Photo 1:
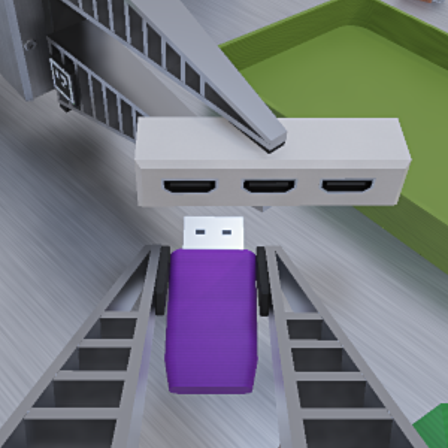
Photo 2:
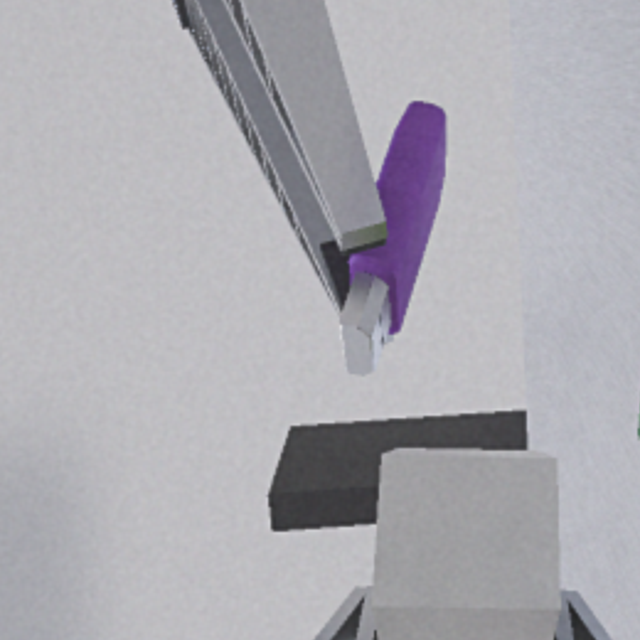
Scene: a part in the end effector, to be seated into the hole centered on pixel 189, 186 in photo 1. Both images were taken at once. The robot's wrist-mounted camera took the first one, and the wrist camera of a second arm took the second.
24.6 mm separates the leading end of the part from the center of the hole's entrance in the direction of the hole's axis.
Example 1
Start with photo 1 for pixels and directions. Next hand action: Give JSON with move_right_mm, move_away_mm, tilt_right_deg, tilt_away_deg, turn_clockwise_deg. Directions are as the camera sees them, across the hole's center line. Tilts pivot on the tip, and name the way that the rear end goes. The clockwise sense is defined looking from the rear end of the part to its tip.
{"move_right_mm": -6.1, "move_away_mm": 15.2, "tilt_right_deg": 2, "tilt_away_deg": -12, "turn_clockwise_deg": 1}
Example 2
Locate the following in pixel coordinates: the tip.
(213, 220)
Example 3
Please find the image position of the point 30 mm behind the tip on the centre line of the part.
(211, 344)
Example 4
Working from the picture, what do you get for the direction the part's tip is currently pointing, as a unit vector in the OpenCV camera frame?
[-0.01, -0.82, 0.58]
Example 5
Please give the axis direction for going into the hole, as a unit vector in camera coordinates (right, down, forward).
[-0.05, -0.68, 0.73]
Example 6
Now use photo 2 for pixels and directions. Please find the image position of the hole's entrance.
(463, 498)
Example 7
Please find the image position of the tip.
(357, 352)
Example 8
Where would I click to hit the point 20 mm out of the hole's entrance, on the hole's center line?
(466, 361)
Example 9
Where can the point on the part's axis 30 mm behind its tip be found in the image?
(411, 187)
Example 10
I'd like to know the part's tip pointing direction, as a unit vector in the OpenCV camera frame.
[-0.22, 0.85, -0.48]
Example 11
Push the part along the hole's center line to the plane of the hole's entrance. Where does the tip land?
(343, 514)
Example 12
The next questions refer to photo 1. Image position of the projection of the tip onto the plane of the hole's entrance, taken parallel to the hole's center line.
(211, 148)
